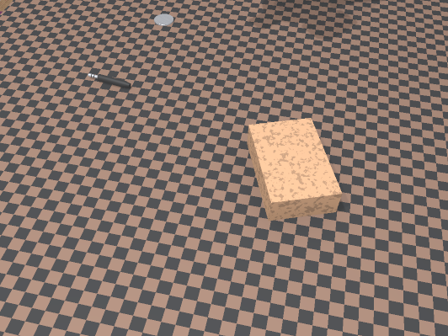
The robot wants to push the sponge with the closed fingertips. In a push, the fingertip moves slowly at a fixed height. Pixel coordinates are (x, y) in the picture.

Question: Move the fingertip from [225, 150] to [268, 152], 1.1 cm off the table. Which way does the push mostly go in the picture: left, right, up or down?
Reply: right

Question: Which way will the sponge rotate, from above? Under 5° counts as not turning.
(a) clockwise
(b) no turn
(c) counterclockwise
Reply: a
